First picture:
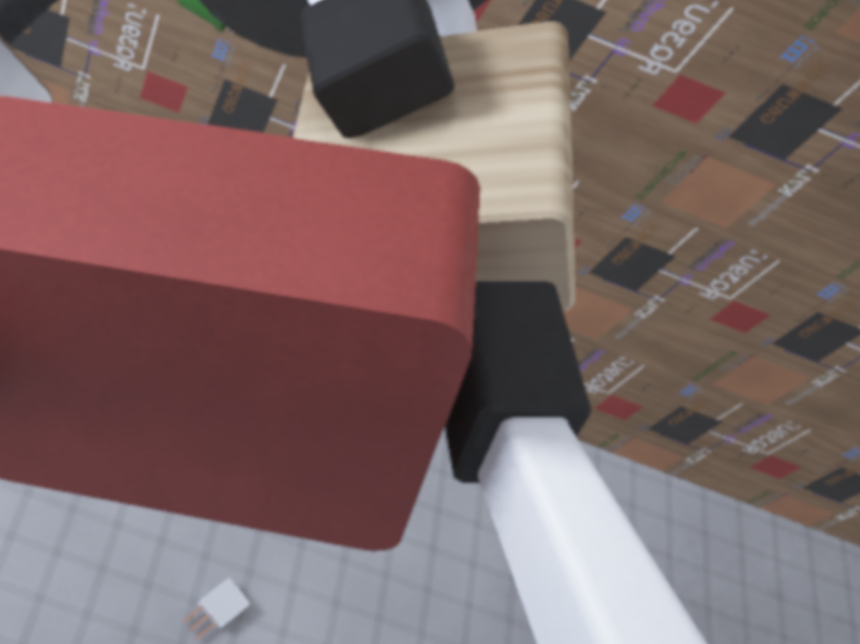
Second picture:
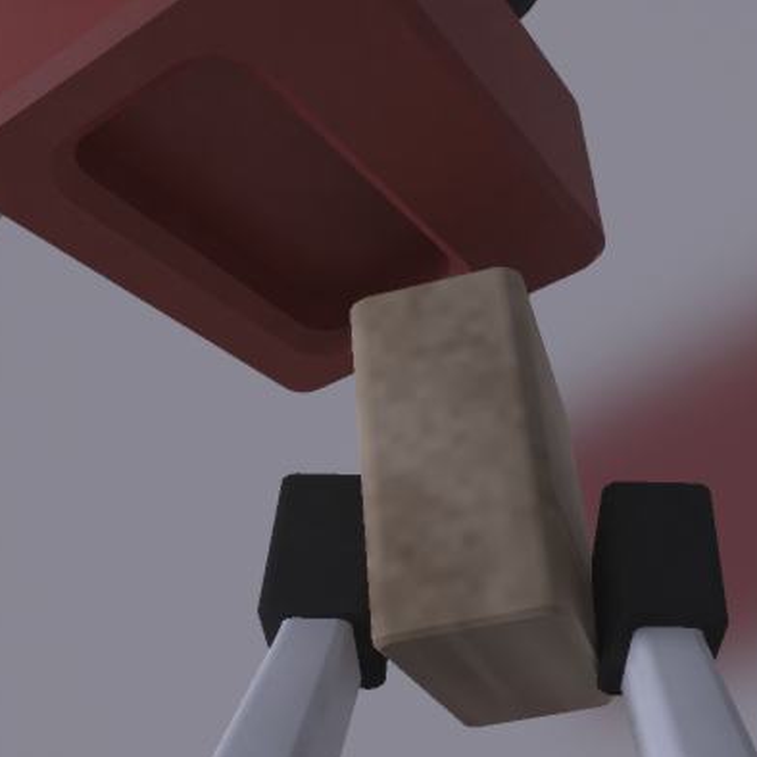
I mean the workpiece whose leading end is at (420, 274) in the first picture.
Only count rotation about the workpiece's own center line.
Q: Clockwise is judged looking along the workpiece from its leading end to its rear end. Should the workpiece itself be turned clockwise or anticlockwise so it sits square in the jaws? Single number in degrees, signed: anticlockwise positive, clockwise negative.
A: 13

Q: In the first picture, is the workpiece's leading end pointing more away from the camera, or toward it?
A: Toward
